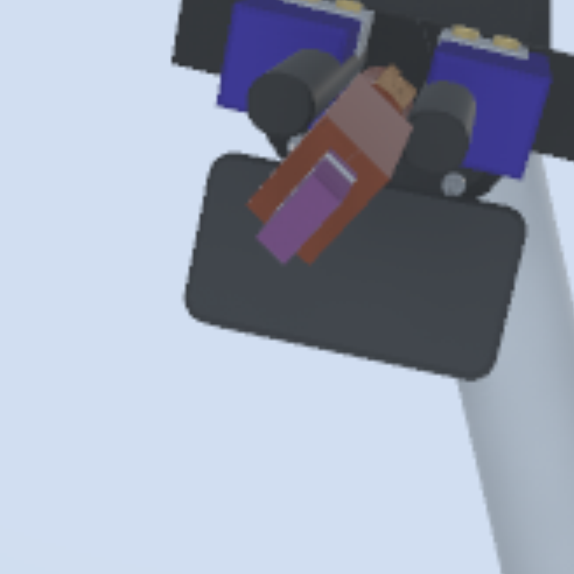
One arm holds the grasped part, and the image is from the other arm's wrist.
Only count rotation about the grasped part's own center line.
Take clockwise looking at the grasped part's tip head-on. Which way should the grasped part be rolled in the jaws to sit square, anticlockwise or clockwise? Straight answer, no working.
anticlockwise
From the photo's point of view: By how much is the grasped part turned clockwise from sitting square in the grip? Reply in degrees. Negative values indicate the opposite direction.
30
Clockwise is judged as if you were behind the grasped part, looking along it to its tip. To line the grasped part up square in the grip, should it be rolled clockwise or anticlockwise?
clockwise
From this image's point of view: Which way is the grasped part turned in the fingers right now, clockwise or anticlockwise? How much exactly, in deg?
30 degrees clockwise
